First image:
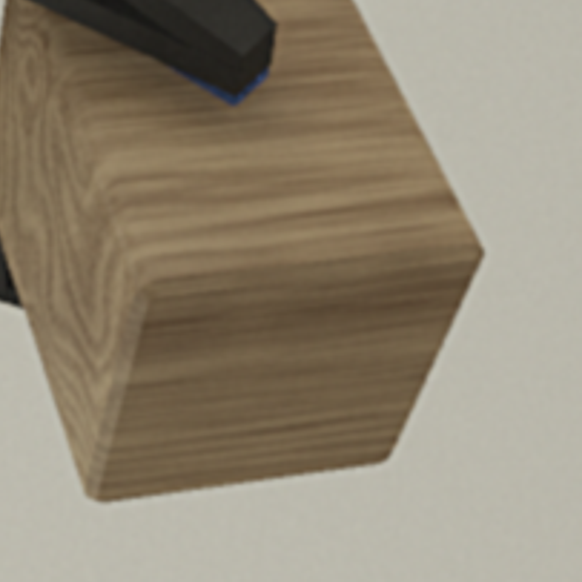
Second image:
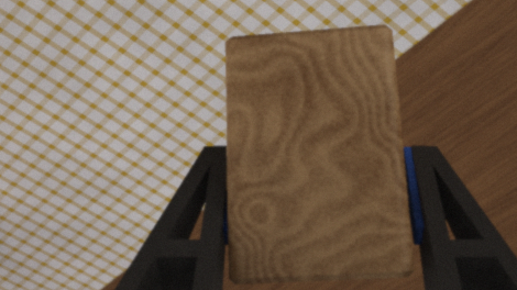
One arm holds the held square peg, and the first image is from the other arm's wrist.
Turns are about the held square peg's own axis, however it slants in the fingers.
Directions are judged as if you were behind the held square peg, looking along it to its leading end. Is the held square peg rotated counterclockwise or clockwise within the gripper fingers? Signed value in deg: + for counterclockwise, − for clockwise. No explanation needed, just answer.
8
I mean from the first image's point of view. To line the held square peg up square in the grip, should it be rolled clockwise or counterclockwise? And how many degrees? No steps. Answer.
Counterclockwise, 8°
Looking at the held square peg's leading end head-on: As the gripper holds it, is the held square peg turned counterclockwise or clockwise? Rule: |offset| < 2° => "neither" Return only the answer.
Clockwise
